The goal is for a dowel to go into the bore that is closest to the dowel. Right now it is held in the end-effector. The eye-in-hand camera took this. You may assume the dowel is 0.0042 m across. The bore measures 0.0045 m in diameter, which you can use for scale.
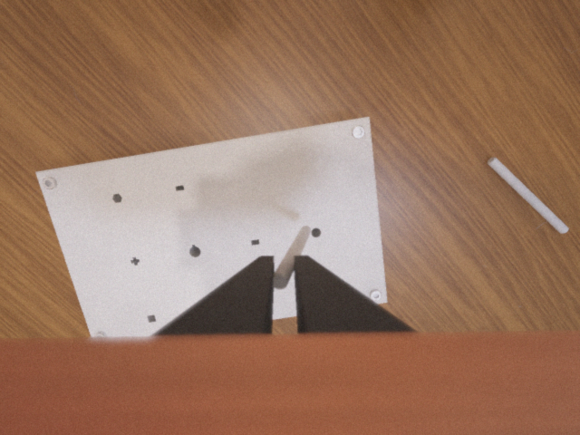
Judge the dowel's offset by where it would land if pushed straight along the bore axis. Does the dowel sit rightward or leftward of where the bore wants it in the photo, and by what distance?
Leftward, 3.8 mm

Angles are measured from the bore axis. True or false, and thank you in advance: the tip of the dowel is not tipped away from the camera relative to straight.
False

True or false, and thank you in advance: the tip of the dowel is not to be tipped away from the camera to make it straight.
True

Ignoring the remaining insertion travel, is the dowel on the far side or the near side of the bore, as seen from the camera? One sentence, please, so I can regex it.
It is on the near side.

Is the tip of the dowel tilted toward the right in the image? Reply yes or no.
yes

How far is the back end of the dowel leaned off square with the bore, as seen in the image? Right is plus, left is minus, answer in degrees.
-9°

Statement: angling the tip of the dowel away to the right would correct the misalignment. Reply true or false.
false
